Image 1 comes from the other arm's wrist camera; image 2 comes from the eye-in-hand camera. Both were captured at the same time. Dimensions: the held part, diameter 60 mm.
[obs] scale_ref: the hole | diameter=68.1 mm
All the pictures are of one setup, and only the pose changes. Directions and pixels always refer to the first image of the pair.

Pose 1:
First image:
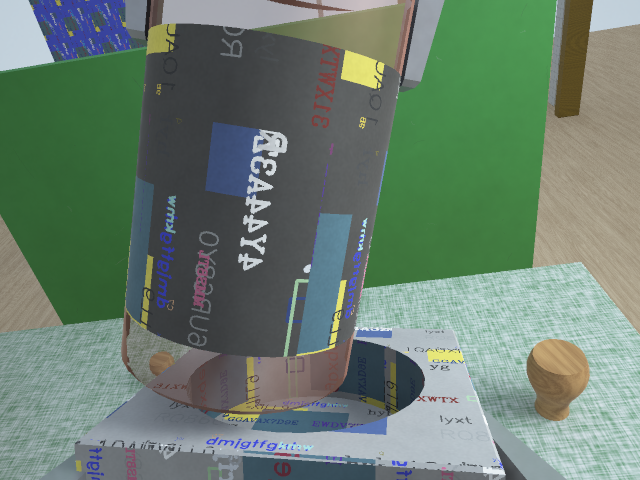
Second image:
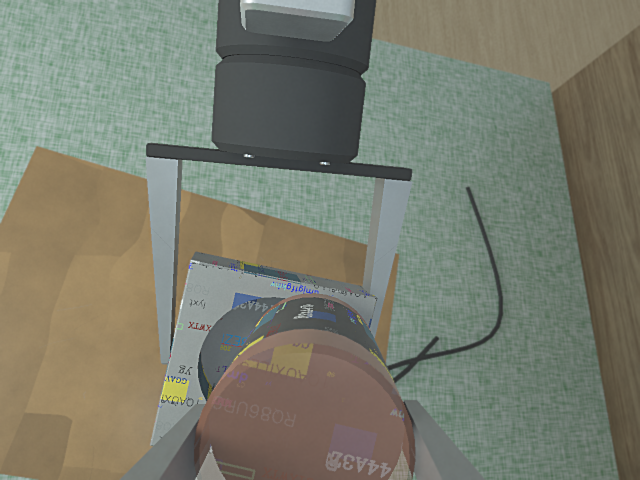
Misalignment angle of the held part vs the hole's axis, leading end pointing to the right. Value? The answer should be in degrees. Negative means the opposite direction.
-9.8
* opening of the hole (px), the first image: [306, 373]
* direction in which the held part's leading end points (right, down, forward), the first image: [-0.16, 0.97, 0.19]

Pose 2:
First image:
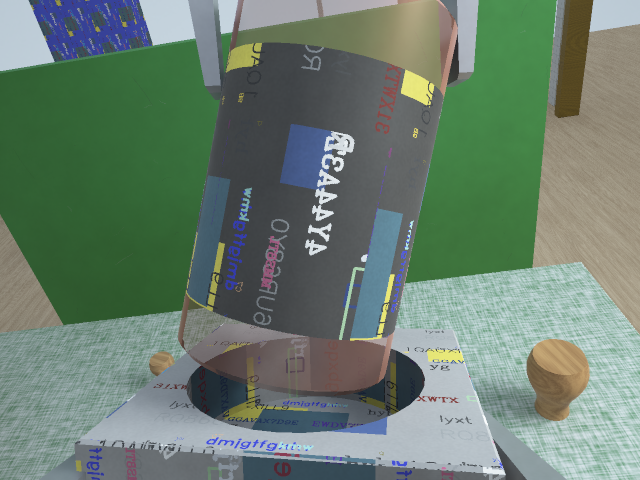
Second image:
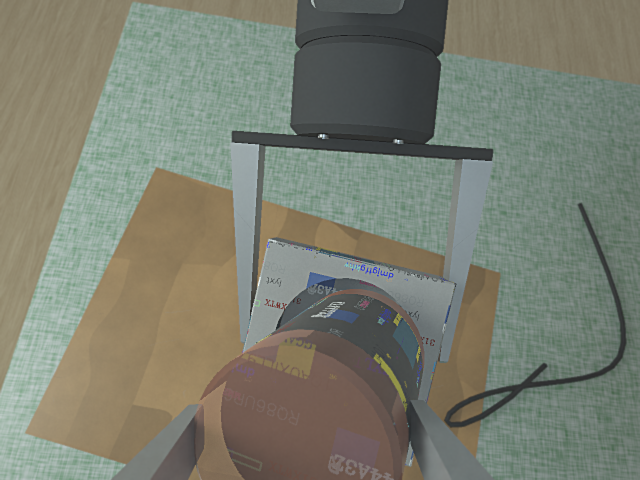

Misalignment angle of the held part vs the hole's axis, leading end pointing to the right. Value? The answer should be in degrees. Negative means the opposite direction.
-12.6
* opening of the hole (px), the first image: [306, 373]
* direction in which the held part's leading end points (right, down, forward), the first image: [-0.19, 0.98, 0.07]
